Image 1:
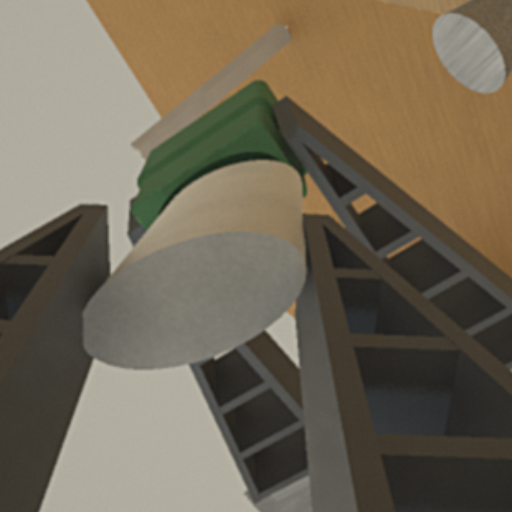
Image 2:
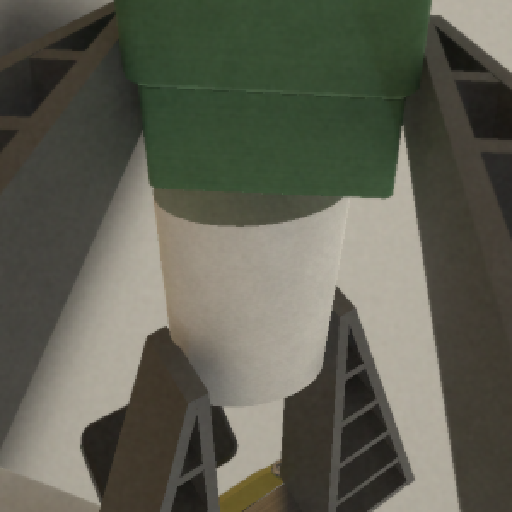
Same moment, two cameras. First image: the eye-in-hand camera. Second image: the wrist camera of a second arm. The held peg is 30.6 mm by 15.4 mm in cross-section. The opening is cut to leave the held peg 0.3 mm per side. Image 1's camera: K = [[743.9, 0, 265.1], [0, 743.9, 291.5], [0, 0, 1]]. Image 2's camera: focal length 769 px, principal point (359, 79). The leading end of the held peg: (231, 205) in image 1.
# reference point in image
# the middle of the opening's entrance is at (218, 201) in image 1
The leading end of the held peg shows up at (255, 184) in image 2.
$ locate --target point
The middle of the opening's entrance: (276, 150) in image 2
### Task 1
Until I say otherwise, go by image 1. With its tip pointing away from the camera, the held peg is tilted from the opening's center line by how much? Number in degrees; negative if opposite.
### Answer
7.6

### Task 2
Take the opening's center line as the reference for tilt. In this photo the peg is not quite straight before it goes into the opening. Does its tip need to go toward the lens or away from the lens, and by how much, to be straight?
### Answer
Toward the lens, 7.6°

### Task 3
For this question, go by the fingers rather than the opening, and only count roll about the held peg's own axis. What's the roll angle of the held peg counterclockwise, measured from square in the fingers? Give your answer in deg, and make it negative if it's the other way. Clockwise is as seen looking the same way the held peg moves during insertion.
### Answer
25.3

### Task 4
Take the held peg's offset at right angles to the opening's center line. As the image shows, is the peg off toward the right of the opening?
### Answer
Yes

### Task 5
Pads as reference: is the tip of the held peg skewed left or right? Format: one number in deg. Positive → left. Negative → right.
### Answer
-3.2

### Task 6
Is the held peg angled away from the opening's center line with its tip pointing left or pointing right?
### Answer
Right

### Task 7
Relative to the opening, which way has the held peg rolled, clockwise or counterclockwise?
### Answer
Clockwise

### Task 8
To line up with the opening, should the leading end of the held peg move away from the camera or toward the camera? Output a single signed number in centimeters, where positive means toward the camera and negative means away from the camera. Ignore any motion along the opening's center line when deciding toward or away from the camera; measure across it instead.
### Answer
-0.19

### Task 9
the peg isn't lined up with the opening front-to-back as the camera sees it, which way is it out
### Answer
forward, toward the camera

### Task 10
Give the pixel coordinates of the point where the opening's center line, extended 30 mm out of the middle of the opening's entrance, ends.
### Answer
(211, 257)

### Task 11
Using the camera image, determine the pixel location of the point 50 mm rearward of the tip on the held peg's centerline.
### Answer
(201, 275)

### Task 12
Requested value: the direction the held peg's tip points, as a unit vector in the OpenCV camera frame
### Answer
[0.04, -0.31, 0.95]

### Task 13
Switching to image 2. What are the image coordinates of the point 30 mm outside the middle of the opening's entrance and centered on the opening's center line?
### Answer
(275, 283)

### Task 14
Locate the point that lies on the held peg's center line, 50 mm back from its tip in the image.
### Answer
(251, 341)

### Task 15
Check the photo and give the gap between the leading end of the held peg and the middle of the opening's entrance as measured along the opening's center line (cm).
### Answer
0.67 cm

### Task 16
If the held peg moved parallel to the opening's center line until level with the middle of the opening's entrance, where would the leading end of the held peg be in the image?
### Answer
(254, 151)

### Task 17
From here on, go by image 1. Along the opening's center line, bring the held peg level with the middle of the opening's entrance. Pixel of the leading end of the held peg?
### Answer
(232, 194)

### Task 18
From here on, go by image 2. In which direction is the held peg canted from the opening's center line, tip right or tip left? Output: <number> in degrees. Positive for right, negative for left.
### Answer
1.4
